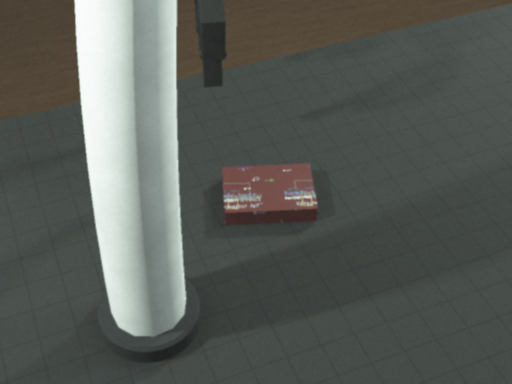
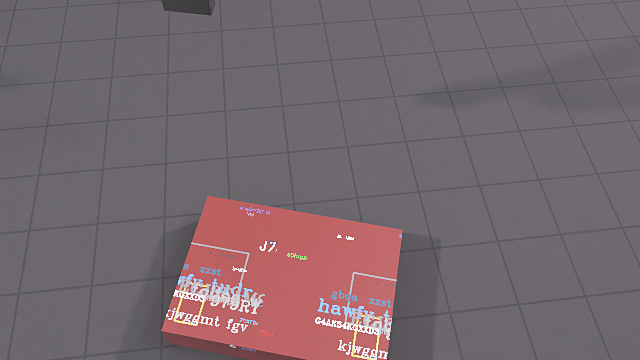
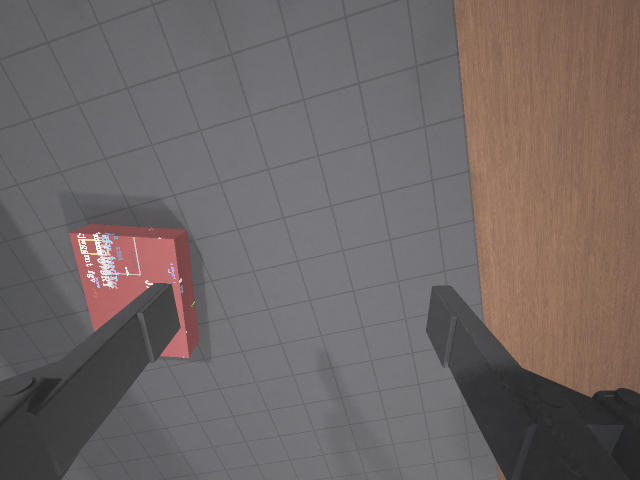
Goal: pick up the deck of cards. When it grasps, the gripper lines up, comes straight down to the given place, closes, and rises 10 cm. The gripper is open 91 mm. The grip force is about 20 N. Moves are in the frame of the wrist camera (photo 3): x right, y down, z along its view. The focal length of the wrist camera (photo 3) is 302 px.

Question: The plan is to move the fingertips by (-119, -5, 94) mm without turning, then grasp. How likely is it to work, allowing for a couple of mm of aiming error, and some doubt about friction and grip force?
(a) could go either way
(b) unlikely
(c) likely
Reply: c
